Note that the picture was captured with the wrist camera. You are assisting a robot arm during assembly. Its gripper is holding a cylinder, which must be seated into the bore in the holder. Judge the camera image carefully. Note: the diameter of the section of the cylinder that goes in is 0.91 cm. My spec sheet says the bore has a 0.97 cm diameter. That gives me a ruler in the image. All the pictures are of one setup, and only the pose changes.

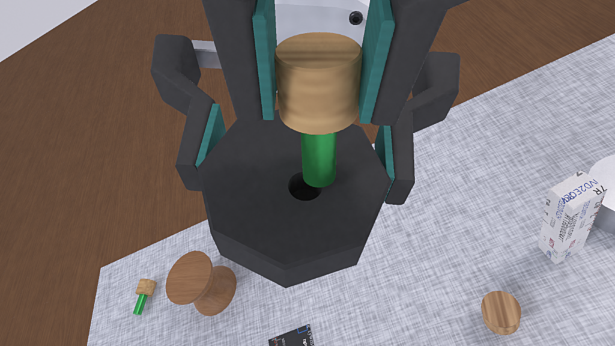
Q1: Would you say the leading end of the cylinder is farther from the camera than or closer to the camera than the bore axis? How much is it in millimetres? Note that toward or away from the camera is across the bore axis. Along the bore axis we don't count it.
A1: 3 mm farther

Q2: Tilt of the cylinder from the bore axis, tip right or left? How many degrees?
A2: 4 degrees right

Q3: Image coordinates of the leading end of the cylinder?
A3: [319, 175]

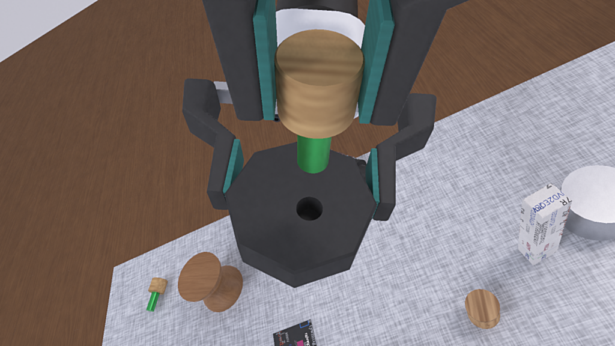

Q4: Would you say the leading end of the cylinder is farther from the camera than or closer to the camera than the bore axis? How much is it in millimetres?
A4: 0 mm

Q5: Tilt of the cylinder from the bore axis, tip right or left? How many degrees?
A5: 0 degrees

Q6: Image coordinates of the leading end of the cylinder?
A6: [312, 160]

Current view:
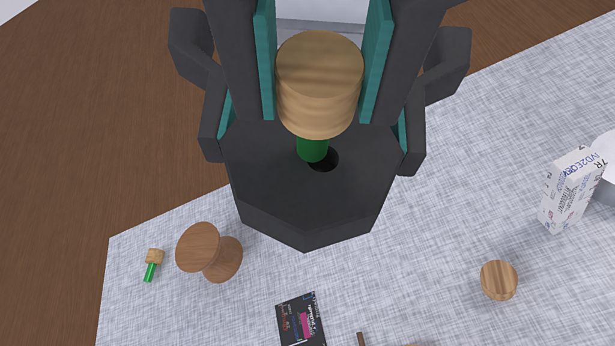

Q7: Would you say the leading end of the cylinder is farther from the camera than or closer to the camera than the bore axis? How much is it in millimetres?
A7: 3 mm farther

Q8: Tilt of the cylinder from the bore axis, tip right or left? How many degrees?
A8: 1 degree left

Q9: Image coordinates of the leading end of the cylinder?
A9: [312, 148]

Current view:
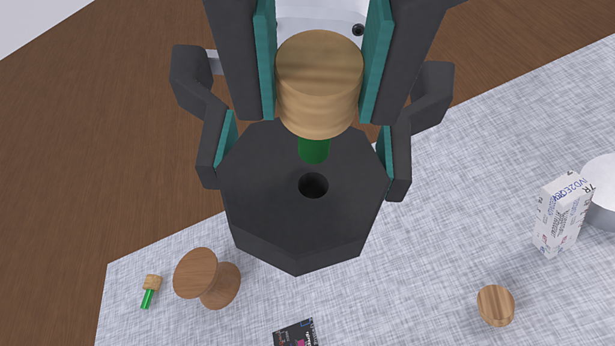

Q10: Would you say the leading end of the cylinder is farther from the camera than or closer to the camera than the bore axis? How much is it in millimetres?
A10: 6 mm farther

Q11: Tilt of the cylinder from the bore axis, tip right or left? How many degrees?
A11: 0 degrees

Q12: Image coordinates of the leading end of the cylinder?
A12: [313, 150]
